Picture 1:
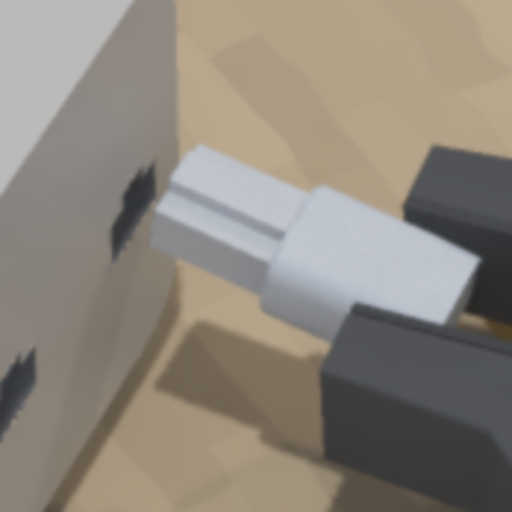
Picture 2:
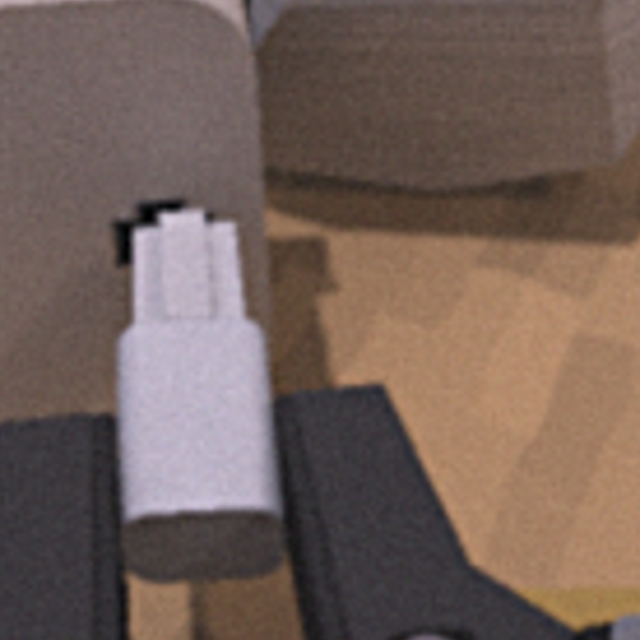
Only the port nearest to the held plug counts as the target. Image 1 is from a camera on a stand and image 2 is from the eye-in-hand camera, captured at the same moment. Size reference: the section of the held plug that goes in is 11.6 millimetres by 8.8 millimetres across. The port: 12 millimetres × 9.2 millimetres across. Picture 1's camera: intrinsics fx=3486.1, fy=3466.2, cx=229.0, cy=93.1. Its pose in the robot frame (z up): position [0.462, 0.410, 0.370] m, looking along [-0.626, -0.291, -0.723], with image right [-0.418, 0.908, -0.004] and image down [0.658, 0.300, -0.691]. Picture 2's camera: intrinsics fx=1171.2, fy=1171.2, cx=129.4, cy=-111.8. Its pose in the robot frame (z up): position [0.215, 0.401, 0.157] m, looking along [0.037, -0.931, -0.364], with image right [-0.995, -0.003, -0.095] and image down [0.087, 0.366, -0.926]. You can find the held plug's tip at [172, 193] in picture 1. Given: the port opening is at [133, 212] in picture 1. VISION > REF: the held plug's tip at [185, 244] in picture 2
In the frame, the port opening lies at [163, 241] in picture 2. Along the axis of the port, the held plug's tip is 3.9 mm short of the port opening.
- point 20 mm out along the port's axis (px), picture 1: [289, 265]
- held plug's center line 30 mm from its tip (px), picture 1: [405, 300]
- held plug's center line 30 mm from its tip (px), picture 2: [200, 485]
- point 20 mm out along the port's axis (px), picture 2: [168, 364]
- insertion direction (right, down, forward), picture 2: [0.00, -0.37, 0.93]
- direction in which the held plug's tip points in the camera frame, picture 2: [-0.01, -0.50, 0.86]
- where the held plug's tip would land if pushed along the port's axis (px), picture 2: [184, 223]
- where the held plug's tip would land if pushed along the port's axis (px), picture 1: [142, 183]
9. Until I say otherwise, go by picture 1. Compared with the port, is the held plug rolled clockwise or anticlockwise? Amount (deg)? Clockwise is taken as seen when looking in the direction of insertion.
0 degrees
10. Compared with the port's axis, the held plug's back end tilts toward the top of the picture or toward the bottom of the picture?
down
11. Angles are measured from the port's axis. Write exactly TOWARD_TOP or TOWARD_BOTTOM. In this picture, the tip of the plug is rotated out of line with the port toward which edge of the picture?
TOWARD_TOP
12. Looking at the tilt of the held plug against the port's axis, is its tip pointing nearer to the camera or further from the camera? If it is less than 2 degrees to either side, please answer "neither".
nearer
